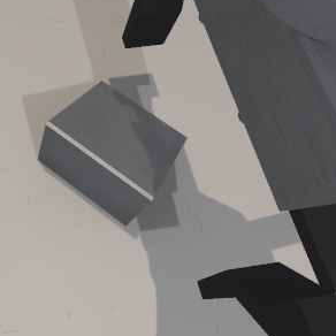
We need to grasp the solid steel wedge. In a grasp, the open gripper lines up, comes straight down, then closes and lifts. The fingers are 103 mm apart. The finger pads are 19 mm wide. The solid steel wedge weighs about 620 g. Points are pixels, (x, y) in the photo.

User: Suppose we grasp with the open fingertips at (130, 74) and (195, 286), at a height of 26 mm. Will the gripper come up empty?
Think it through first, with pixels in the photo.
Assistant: Way in: clear.
The fingers overlap it by 15 mm from their tips.
They meet a corner or a slope.
That's too steep for friction to hold.
Answer: Yes
